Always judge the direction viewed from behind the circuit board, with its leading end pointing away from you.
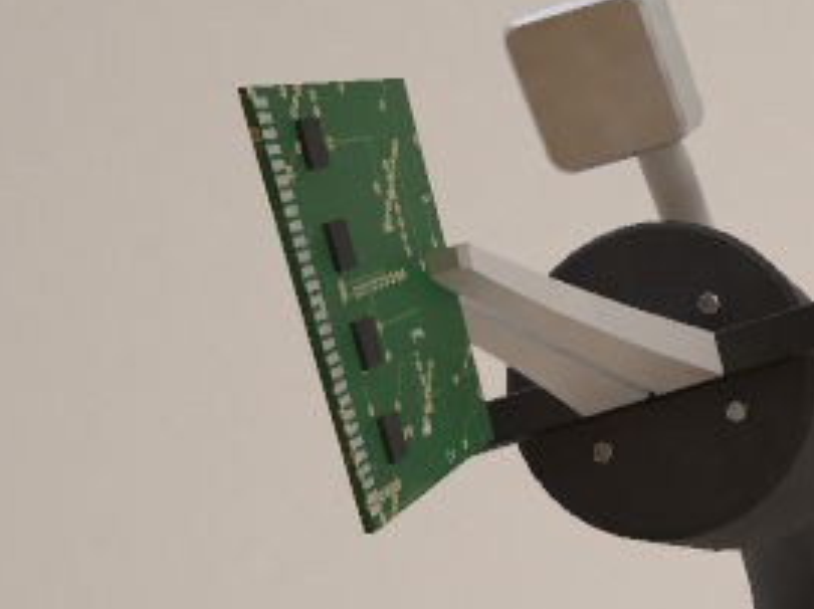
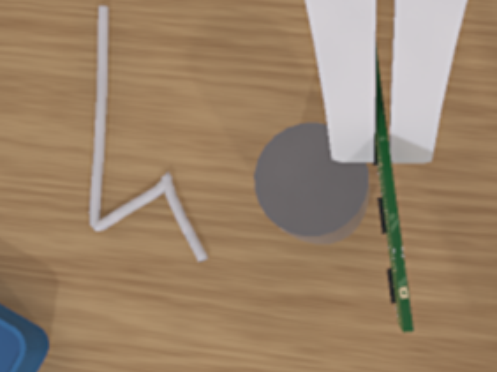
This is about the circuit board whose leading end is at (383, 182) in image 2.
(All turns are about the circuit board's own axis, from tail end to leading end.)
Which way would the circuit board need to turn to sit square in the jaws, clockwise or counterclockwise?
Clockwise
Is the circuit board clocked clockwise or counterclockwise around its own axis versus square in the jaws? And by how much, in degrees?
9° counterclockwise
